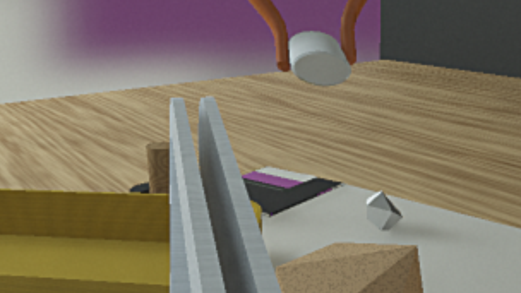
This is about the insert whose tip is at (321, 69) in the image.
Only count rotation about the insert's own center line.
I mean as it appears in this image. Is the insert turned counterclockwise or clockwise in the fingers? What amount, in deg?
Clockwise, 12°
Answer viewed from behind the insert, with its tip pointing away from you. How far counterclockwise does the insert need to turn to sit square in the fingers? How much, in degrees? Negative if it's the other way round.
-12
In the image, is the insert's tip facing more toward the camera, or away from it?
Toward
